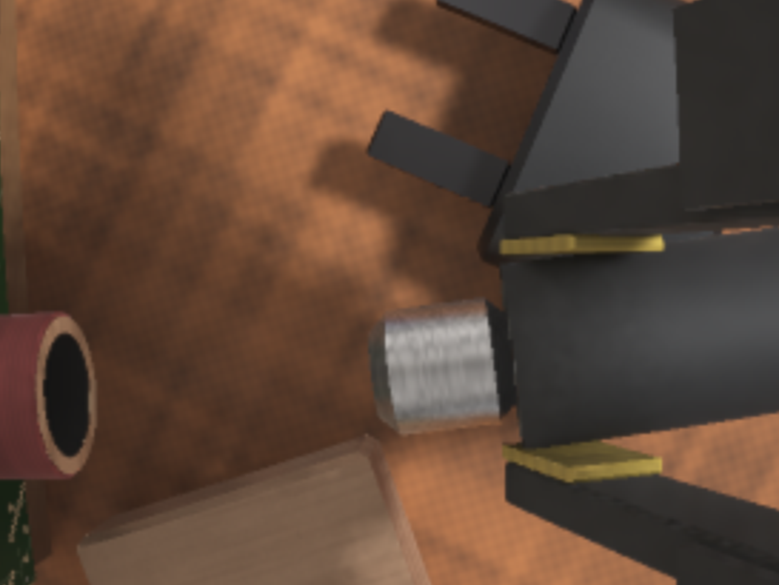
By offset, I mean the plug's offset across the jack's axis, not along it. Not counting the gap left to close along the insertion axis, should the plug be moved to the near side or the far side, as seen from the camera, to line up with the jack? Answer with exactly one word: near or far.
near
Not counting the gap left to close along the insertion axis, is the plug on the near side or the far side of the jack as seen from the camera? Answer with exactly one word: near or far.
far
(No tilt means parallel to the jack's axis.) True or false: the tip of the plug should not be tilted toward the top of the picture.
False
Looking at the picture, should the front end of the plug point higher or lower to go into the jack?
higher
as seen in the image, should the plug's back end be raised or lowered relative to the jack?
it should be lowered.
